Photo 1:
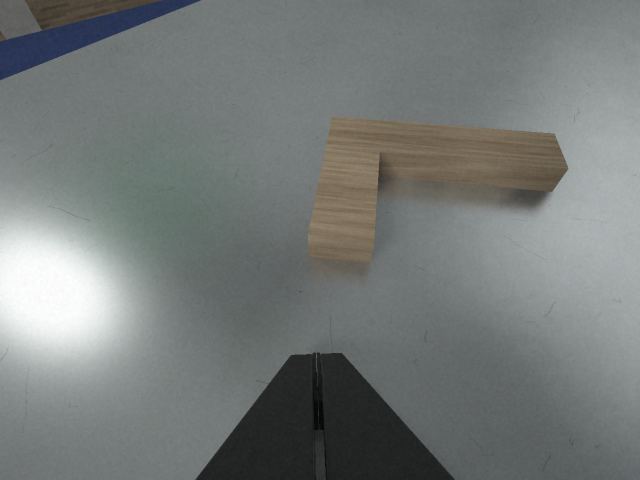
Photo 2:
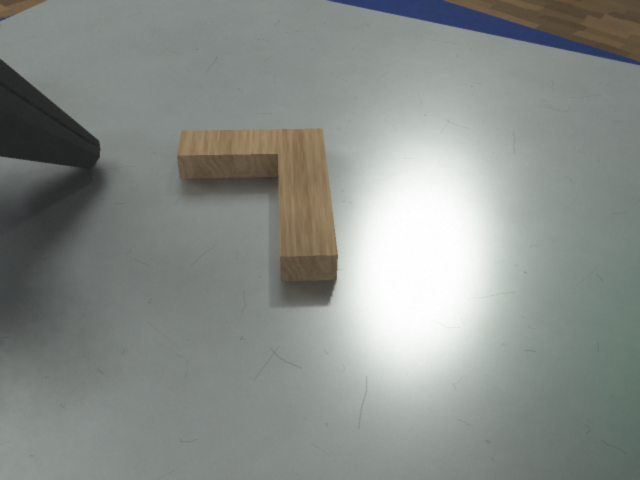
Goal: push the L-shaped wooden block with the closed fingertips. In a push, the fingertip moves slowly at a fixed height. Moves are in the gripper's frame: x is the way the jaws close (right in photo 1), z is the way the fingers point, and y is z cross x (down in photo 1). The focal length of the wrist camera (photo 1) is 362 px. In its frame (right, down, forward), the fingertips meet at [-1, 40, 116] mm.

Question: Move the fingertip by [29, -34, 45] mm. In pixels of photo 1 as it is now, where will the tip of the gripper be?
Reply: [381, 226]

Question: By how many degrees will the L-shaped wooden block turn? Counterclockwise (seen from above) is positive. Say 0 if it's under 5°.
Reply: 0
